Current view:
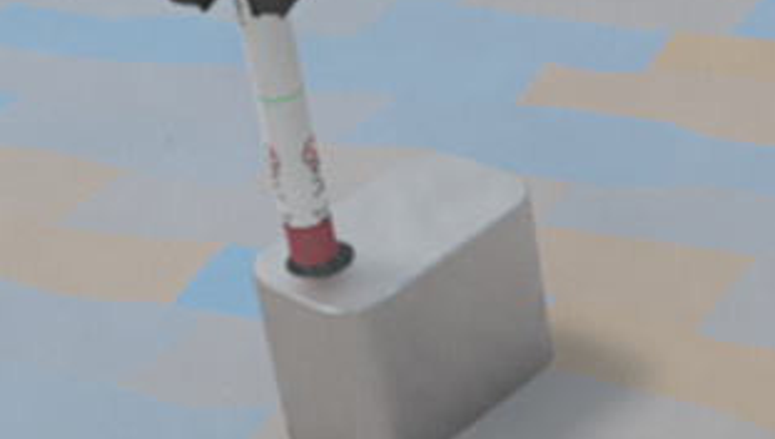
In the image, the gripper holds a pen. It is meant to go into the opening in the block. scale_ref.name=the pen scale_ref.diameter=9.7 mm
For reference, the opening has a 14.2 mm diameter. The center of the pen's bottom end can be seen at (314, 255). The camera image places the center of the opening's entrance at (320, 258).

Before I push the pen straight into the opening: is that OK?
Yes. It's lined up and straight, so guide it straight in.

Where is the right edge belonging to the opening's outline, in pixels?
(355, 251)

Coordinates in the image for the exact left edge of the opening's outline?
(285, 266)

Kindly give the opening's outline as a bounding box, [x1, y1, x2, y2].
[285, 239, 355, 278]

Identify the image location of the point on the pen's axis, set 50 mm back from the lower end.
(267, 32)

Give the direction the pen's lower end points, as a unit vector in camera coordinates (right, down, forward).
[0.12, 0.85, 0.52]

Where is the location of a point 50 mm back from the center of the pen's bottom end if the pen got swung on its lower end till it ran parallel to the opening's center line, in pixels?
(268, 32)

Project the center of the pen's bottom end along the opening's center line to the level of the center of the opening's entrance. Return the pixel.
(316, 263)
